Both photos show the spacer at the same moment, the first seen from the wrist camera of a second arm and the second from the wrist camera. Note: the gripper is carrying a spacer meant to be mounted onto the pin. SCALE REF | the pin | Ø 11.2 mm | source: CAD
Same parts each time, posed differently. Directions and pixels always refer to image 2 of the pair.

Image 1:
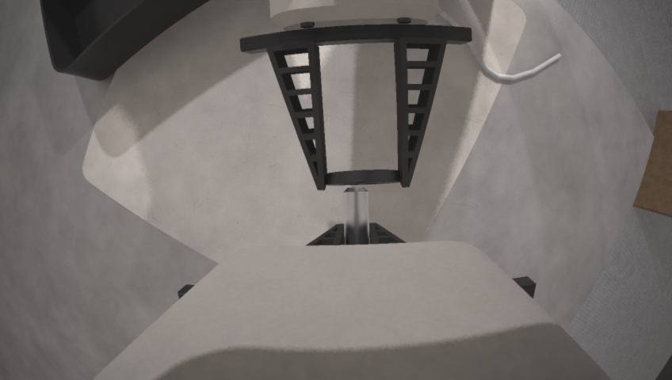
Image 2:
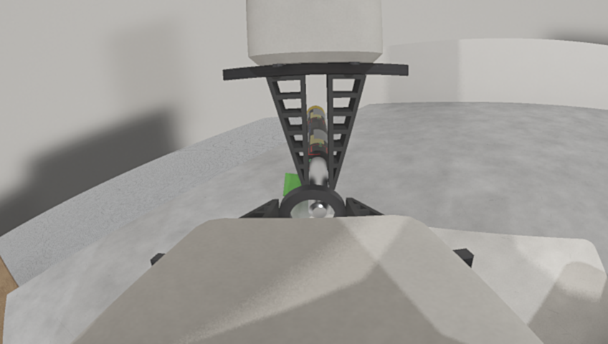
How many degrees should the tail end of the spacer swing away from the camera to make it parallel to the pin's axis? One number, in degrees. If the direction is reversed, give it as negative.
0
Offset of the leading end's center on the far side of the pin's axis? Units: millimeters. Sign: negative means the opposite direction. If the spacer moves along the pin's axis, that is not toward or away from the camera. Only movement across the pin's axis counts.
-2.0
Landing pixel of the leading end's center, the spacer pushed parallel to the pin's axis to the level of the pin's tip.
(312, 209)
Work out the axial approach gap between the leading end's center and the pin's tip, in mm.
1.4

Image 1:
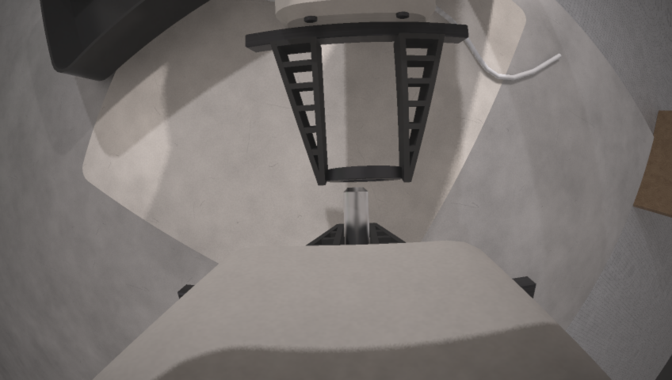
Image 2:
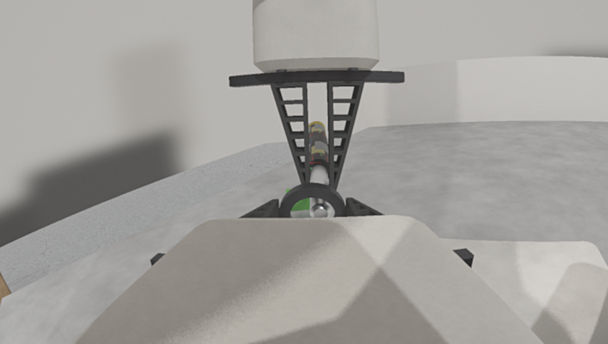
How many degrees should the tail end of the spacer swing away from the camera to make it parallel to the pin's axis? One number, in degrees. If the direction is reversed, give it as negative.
0
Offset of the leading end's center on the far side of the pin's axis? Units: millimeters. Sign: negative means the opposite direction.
-3.8
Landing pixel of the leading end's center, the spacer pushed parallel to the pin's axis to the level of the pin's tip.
(312, 208)
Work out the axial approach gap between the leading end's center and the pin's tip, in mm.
2.8

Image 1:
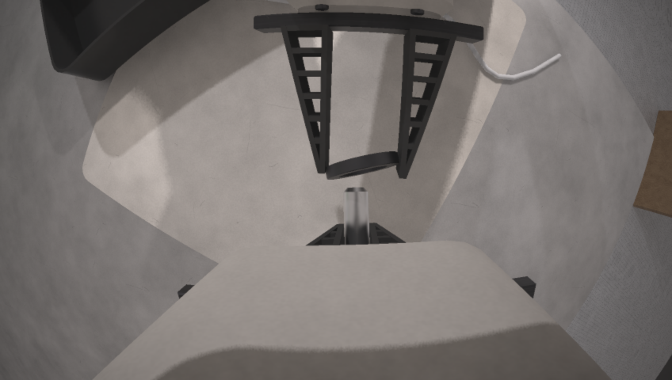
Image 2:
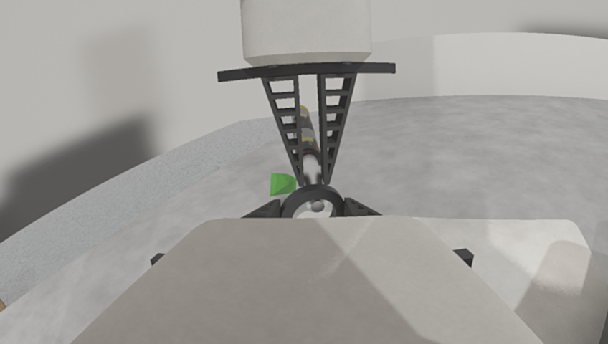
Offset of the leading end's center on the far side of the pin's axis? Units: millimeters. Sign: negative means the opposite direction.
-3.2
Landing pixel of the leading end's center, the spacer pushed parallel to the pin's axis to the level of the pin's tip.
(310, 203)
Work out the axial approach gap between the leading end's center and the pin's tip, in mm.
6.7

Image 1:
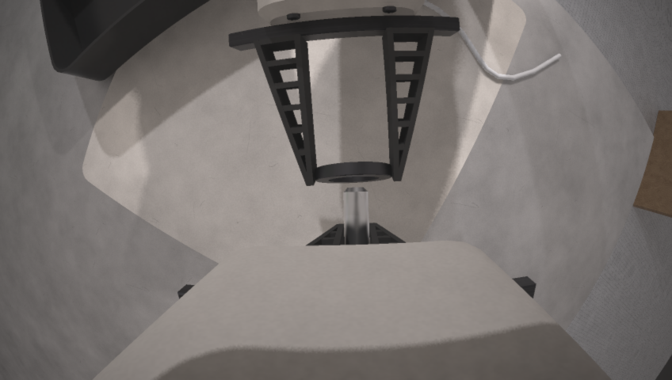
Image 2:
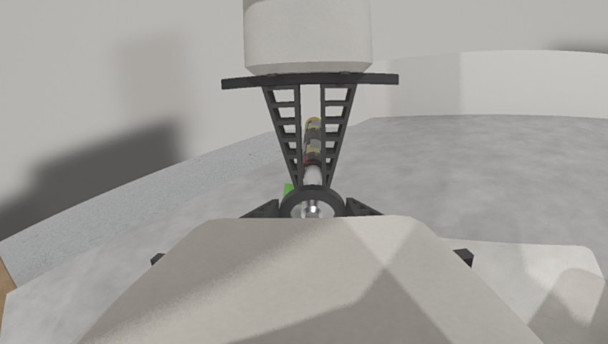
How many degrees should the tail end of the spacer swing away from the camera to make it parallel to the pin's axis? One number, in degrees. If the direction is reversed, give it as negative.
-3
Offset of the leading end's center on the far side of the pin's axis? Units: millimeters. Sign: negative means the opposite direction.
-6.2
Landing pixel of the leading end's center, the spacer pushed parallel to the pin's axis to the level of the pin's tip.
(312, 207)
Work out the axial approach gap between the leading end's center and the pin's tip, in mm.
3.3

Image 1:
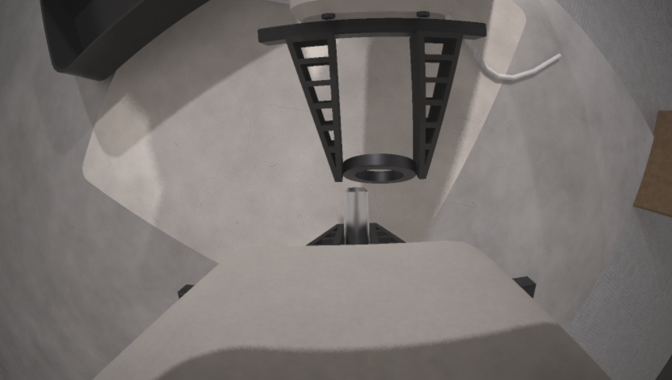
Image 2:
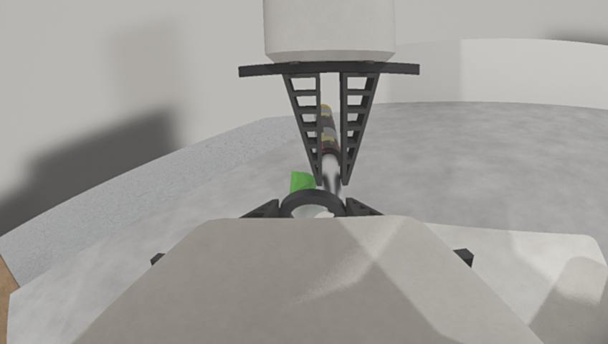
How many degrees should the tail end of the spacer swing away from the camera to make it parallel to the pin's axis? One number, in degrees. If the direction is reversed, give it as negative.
-10
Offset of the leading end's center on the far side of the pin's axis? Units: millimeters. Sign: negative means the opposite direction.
-2.2
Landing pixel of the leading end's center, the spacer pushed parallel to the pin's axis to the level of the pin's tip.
(312, 205)
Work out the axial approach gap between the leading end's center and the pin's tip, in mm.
4.7

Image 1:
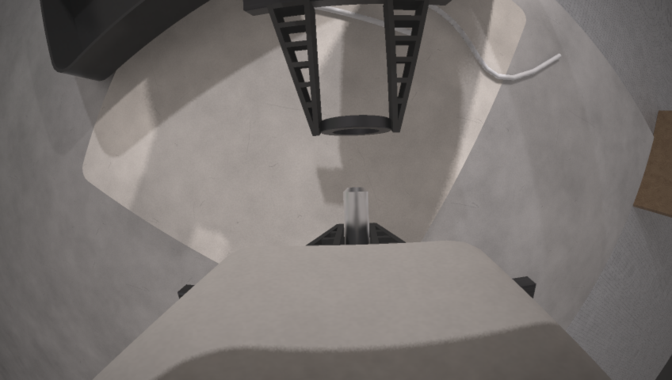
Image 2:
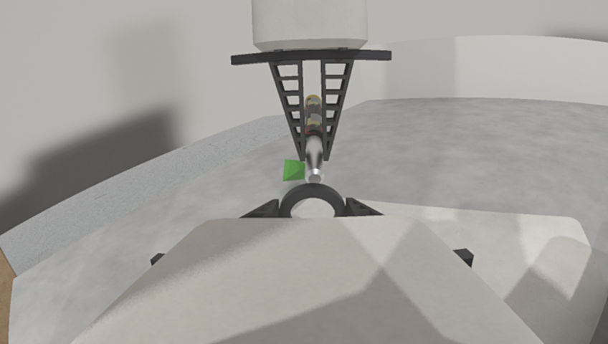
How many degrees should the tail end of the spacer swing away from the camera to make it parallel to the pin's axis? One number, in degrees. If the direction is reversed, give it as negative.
5
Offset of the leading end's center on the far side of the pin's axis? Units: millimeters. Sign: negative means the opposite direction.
2.4
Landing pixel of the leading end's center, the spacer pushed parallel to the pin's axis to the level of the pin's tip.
(312, 182)
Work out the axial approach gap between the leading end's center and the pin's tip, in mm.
25.7
